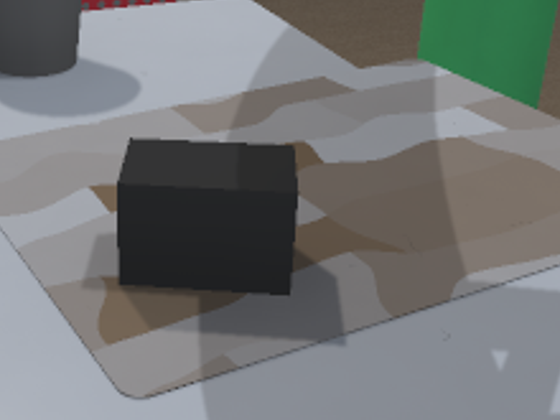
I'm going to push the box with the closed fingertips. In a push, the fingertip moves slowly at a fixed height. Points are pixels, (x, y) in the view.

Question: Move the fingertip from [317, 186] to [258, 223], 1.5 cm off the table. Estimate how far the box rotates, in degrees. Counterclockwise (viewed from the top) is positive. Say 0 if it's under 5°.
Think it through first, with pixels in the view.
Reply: In the view, it goes mostly left.
The center of mass is at [207, 214]. Projected to the push's height, it's at [206, 228].
The push's line passes below the center of mass.
Pushing left, below the center of mass, turns it clockwise.
Answer: -24
